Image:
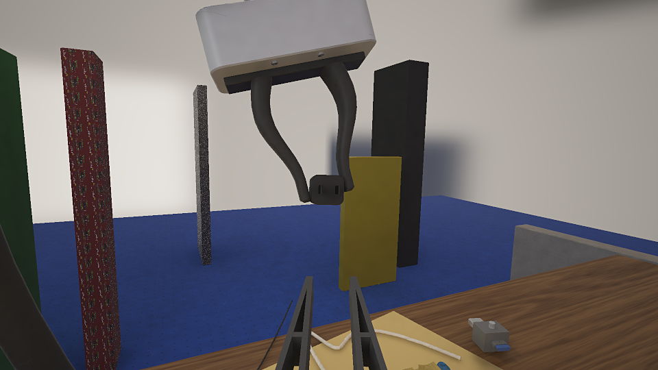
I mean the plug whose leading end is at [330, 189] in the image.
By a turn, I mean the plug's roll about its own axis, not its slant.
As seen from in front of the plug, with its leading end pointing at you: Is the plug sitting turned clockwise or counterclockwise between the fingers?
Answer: Clockwise

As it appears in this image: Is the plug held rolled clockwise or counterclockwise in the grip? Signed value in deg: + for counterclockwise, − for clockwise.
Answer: -16.1

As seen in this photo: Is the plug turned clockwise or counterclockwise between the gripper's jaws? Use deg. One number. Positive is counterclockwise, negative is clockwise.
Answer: -16.1
